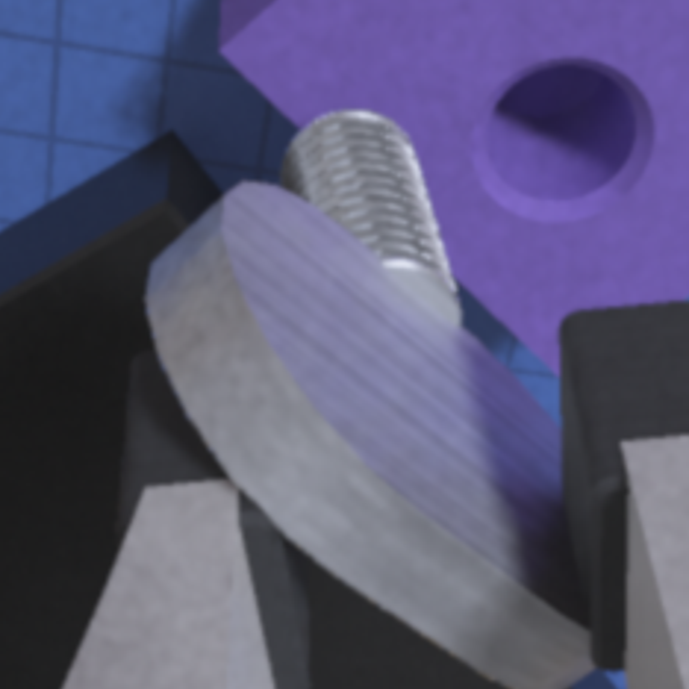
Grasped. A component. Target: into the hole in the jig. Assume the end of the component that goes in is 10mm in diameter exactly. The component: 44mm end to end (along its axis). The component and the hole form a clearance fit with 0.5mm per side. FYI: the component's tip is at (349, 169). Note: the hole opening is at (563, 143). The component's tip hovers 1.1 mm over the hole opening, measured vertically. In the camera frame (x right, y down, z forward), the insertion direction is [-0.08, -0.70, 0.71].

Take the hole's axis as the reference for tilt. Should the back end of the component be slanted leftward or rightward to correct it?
It should be slanted leftward.
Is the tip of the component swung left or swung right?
It's swung left.
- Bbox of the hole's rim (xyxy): [487, 72, 638, 208]
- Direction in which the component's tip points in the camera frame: [-0.17, -0.68, 0.71]
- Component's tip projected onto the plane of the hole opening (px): (348, 161)
